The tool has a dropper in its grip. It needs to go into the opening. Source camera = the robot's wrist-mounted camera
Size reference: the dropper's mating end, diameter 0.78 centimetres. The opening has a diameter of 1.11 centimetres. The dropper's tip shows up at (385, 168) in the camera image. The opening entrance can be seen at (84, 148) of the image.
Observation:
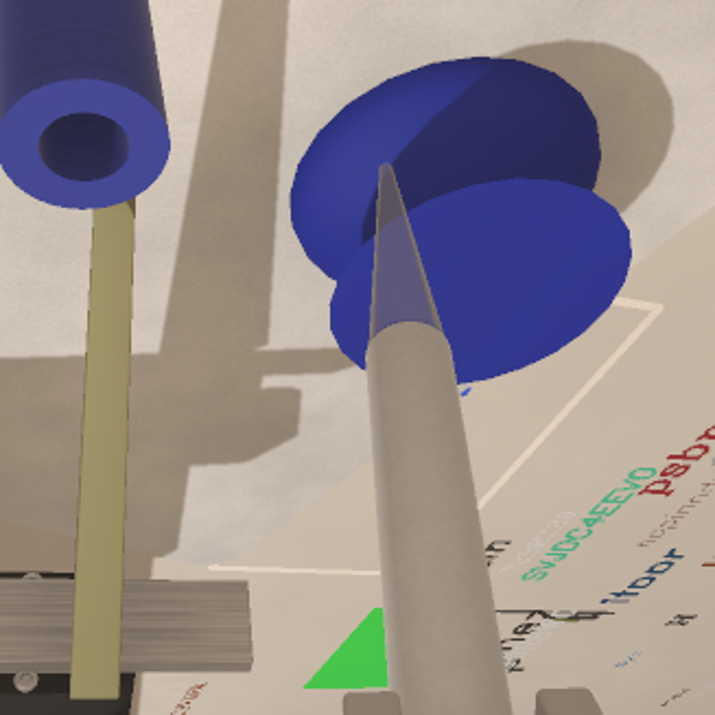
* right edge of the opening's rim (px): (129, 139)
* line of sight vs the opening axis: 42.0 degrees
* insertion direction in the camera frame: [-0.19, -0.81, 0.55]
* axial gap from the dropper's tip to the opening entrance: 8 mm
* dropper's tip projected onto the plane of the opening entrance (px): (373, 126)
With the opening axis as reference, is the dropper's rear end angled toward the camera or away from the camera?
toward
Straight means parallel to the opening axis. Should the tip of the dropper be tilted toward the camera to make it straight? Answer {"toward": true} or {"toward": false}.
{"toward": true}
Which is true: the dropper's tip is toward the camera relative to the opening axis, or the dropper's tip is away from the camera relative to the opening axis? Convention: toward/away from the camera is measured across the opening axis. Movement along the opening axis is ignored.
away
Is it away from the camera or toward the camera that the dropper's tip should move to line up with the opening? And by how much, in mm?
toward, 5 mm
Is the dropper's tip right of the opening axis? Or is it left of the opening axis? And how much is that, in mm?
right, 36 mm
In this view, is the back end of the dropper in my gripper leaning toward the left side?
Yes
